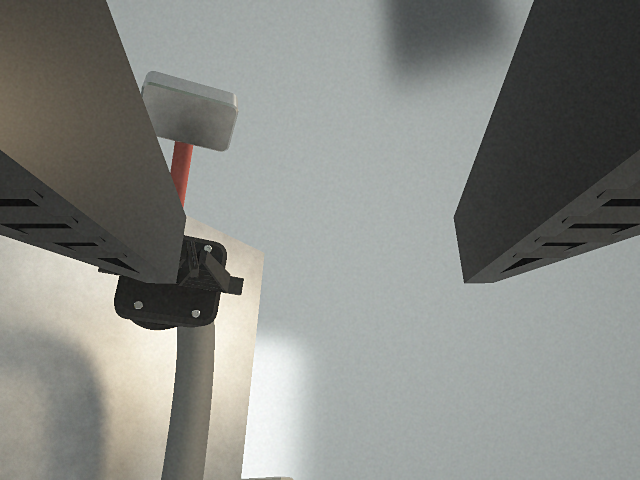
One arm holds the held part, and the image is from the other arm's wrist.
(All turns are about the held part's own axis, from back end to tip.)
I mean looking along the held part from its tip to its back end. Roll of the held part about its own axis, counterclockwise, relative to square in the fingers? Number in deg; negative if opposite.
19
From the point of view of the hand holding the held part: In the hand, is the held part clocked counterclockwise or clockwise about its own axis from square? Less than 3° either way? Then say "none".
clockwise
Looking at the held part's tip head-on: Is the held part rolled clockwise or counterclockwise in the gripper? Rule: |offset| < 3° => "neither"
counterclockwise
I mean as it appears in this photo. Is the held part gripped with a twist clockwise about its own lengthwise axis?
no
